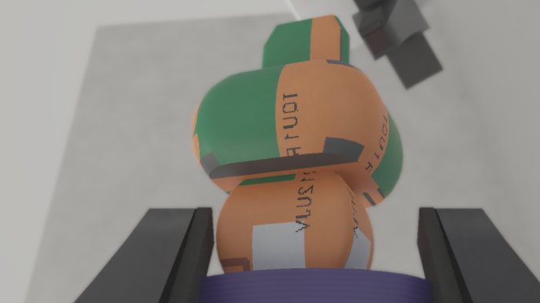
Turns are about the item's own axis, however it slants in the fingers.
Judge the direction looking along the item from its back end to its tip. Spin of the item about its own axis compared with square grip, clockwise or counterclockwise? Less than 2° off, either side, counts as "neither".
Counterclockwise
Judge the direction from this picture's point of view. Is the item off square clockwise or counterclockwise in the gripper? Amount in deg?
Counterclockwise, 20°
